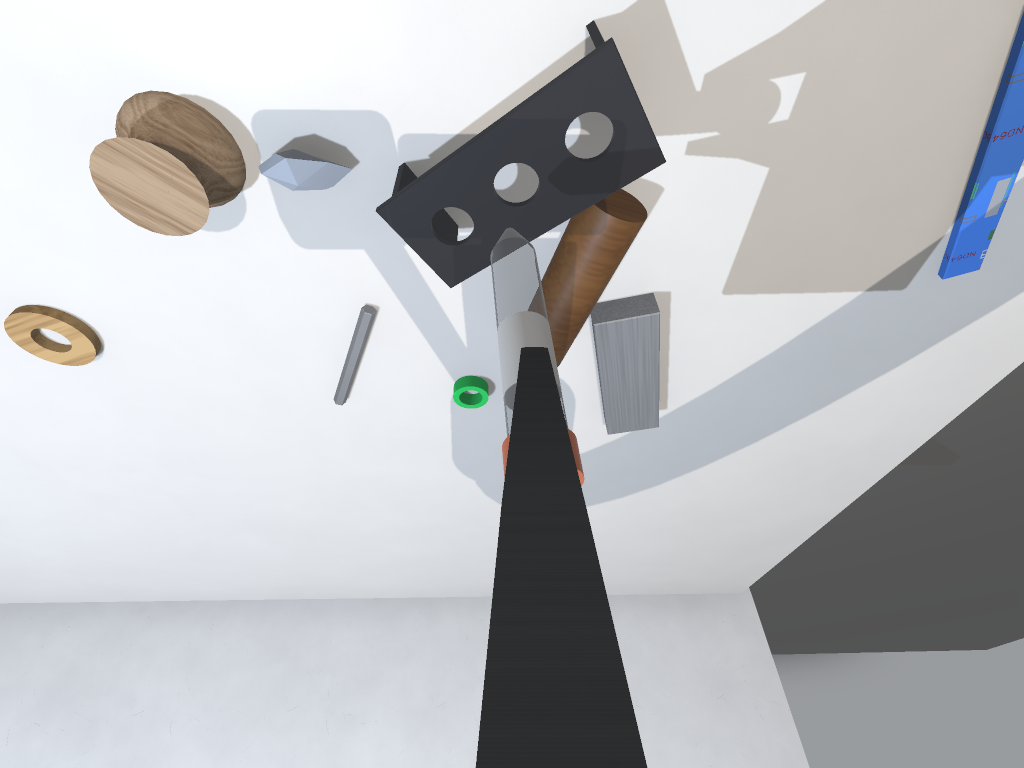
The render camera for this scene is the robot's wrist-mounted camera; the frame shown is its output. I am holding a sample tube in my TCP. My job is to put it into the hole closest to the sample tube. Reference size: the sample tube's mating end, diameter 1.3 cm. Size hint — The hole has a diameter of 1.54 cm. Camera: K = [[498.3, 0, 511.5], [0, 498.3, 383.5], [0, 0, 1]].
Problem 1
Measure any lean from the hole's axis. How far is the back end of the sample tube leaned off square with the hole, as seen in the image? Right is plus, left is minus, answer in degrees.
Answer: 3°
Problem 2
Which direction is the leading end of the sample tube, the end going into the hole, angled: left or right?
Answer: left
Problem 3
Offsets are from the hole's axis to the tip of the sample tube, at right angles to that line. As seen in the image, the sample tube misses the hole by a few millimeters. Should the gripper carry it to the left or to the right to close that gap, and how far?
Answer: To the right, 3.1 mm
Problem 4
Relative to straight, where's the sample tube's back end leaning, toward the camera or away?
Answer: It's leaning away from the camera.
